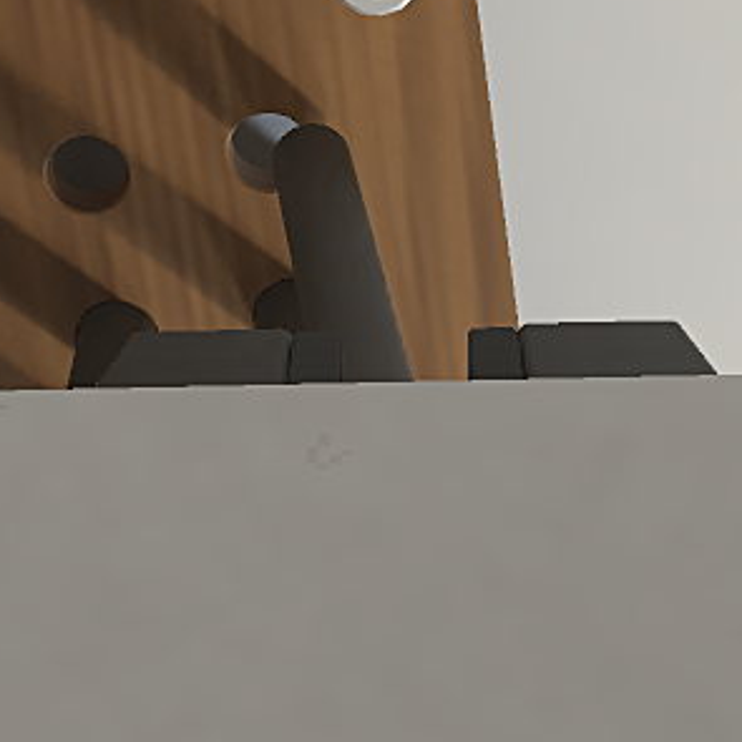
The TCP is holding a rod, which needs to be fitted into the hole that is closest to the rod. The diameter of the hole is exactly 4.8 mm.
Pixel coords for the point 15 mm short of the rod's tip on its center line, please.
[337, 268]
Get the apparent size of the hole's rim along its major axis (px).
82
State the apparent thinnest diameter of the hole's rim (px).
75
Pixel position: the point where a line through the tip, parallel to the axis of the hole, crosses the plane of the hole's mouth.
[312, 148]
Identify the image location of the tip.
[311, 160]
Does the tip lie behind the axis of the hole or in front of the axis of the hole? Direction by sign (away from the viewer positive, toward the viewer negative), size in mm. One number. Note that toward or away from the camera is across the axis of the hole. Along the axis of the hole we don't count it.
-0.5
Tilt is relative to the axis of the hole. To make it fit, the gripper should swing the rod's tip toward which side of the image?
Right
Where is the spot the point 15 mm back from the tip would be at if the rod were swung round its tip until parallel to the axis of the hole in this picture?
[304, 271]
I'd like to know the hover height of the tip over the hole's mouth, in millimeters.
1.8
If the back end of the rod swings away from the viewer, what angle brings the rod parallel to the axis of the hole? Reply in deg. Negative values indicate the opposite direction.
+1
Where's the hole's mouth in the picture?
[269, 152]
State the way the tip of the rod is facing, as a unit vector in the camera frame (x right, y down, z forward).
[-0.12, -0.31, 0.94]
